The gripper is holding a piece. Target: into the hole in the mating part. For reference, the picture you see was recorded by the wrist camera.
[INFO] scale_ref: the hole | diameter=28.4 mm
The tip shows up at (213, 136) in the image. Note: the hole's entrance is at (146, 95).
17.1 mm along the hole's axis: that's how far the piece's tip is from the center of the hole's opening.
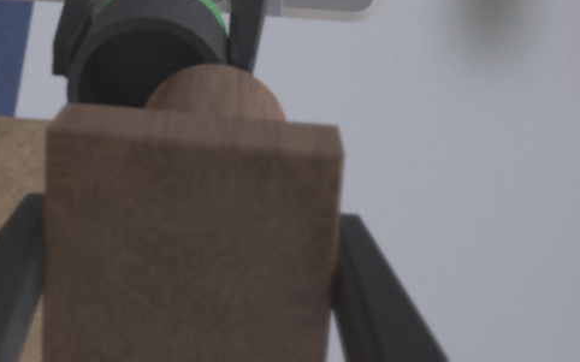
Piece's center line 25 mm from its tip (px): (202, 189)
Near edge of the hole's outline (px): (154, 29)
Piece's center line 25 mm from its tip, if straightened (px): (211, 202)
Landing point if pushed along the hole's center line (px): (214, 101)
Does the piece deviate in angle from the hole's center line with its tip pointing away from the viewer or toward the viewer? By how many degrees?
4° away
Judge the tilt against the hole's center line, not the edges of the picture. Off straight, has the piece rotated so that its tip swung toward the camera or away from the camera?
Away from the camera
